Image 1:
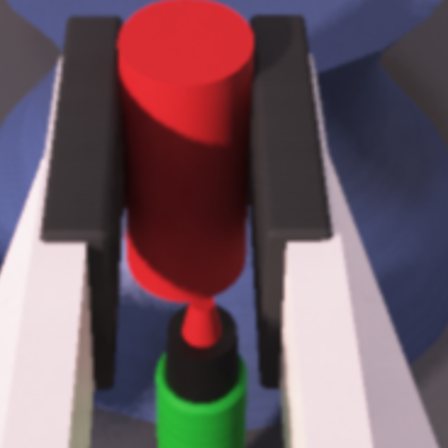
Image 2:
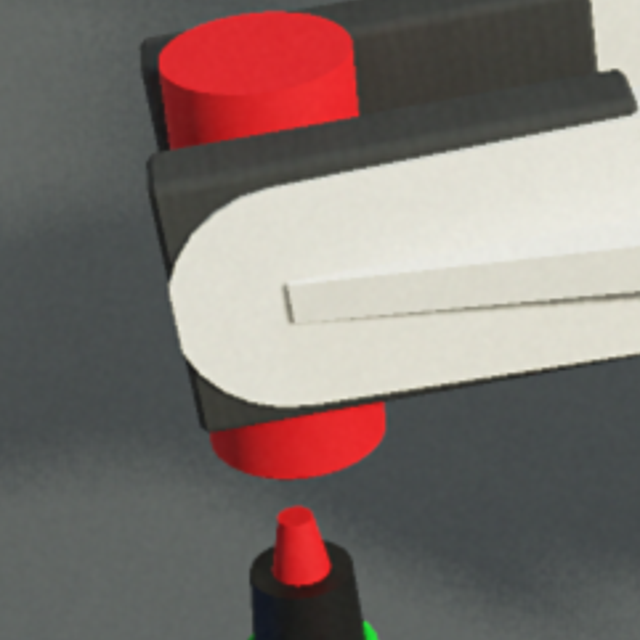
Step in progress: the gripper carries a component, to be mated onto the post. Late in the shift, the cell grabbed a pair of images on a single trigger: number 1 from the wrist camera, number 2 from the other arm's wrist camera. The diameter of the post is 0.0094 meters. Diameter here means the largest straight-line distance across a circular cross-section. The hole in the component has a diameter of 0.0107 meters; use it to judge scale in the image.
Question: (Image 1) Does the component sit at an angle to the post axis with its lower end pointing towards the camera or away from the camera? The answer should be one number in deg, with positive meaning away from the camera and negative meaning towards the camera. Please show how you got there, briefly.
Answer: Lower end at [186, 256]
30 mm back along its center line: [186, 51]
If it were straight, that would be at [186, 51]
The difference has a component of 0.0 px away from the camera
At about 6.48 px/mm, that's 0.0 / 6.48 = 0.0 mm
Its top leans asin(0.0 / 30) = 0° that way
=> 0
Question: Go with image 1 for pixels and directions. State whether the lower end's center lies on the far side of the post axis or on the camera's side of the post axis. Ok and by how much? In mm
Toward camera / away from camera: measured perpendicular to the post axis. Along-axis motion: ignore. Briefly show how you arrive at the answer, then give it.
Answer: Image 1: lower end at [186, 256], post at [202, 301]
Image 2: lower end at [298, 433], post at [295, 516]
Let g be the gap along the axis, d the offset away from image 1's camera, and s the offset to the right in image 1
s ≈ -1.8 mm
In image 1 it looks 5.0 mm out along the axis: 0.64 g + 0.77 d + 0.01 s = 5.0
In image 2 it looks 1.0 mm across the axis (right is positive): -1.0 d = 1.0
Solving: g = 9.0 mm, d = -1.0 mm
=> 1.0 mm to the camera's side
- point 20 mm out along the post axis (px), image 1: [203, 179]
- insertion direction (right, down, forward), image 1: [-0.01, 0.83, 0.56]
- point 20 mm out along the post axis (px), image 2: [269, 297]
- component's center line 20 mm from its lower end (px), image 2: [271, 200]
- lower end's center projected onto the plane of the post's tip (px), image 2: [308, 528]
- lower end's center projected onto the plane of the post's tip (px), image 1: [186, 308]
